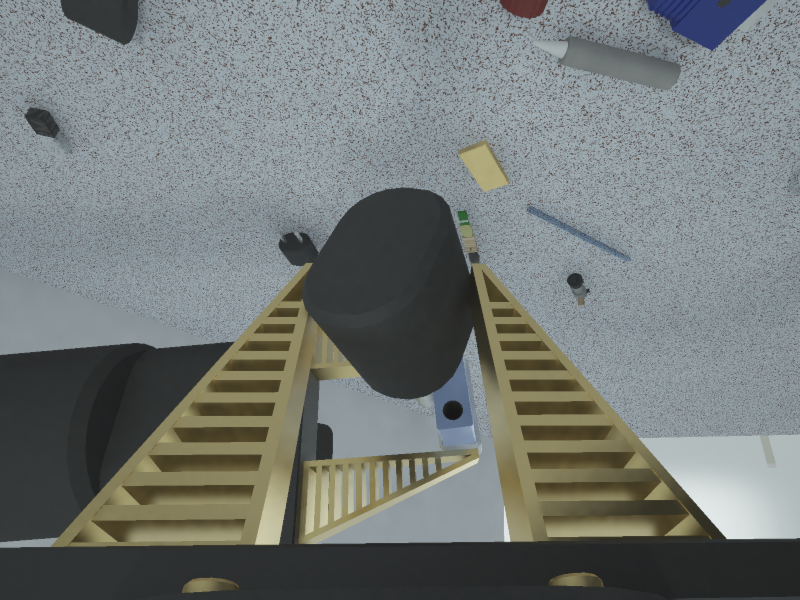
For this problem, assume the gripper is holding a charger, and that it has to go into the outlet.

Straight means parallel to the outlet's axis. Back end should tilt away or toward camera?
toward
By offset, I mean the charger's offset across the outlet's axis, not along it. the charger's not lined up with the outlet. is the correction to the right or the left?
to the right
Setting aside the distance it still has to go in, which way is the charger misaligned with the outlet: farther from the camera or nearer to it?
Nearer
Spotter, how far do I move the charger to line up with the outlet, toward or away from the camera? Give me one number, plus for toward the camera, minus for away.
-2.7 mm
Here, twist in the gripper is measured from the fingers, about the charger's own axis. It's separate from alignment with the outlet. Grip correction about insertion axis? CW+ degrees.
-24°
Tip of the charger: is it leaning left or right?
Right.
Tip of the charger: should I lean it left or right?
Left.
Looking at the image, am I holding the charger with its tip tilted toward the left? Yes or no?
No
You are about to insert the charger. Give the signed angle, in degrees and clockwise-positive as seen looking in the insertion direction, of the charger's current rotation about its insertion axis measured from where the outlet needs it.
+25°
